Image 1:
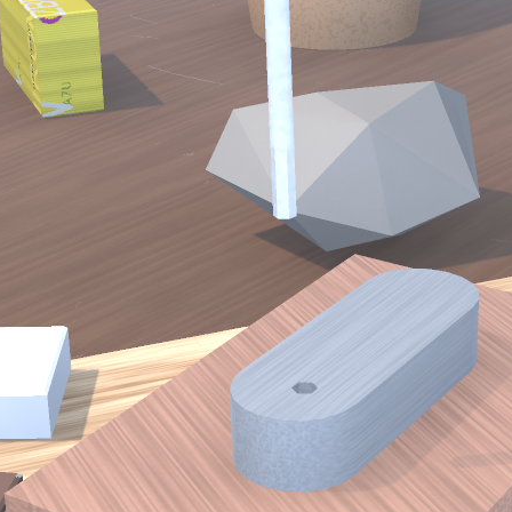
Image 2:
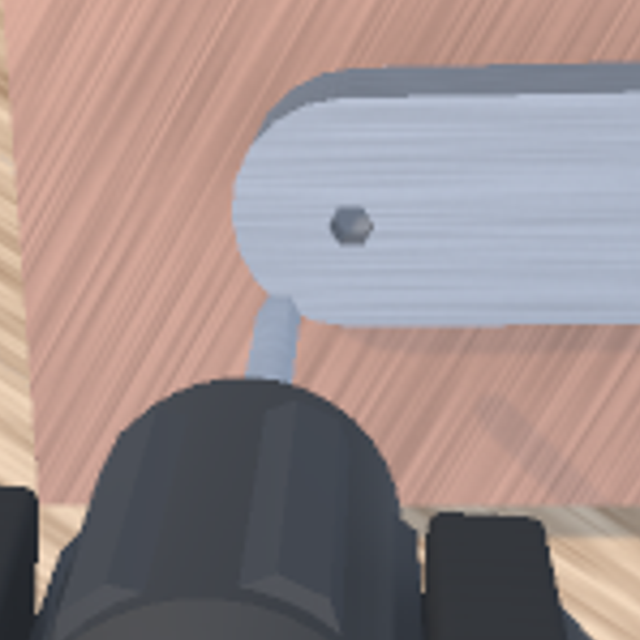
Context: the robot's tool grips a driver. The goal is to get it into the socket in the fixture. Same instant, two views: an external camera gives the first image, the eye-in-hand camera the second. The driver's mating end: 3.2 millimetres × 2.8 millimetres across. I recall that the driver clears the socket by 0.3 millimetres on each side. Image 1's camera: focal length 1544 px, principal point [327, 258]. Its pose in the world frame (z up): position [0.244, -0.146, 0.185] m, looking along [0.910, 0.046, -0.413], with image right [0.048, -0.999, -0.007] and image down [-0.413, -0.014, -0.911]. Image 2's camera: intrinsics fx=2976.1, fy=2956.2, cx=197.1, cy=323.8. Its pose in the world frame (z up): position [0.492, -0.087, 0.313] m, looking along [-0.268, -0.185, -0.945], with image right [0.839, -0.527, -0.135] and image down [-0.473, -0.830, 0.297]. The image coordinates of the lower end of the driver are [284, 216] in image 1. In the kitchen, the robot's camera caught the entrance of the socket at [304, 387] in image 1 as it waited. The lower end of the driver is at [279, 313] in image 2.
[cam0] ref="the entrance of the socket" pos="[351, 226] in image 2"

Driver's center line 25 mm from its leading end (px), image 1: [277, 34]
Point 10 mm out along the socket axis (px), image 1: [303, 326]
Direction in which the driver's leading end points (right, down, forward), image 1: [0.03, 0.95, 0.31]
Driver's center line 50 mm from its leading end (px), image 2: [249, 502]
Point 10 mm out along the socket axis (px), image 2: [340, 259]
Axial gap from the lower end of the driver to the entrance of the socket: 27.8 mm
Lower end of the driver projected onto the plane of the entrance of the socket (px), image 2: [315, 216]
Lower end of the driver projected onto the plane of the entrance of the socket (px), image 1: [288, 394]
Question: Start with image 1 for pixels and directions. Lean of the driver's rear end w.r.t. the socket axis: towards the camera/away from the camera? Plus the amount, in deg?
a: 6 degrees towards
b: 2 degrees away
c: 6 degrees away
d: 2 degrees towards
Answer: c
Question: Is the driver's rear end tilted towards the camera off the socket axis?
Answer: No
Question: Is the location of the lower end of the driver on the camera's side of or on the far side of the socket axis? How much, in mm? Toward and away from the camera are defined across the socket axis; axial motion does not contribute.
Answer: Camera's side, 2.0 mm
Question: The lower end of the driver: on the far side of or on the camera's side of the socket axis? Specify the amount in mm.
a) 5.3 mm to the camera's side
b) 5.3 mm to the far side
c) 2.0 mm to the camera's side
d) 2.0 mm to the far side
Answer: c
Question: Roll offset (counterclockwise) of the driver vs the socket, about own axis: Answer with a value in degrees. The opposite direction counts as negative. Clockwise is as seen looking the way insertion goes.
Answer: -5
